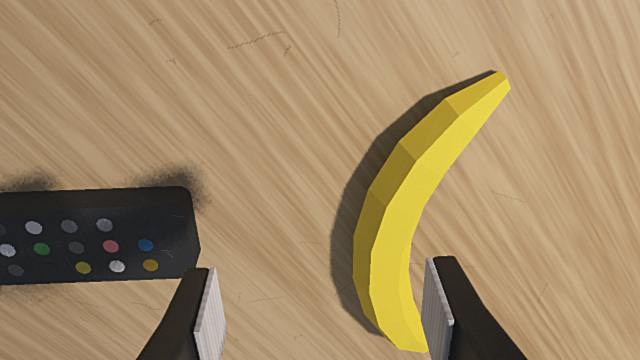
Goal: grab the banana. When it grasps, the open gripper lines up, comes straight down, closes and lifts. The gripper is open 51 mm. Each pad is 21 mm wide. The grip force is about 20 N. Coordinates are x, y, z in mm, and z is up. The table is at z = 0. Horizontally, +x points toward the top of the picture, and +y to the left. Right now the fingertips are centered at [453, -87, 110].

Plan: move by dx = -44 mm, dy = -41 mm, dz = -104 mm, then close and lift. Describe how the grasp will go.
It's held firmly, and lifts cleanly.

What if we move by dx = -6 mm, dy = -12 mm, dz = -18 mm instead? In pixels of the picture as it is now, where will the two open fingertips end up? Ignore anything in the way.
[275, 271] and [449, 263]

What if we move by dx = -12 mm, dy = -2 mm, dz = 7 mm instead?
[231, 354] and [432, 345]

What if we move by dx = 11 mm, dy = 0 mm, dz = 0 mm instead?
[217, 265] and [427, 255]

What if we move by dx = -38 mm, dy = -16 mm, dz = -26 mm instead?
[291, 327] and [442, 320]

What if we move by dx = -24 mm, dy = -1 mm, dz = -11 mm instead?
[239, 334] and [411, 325]
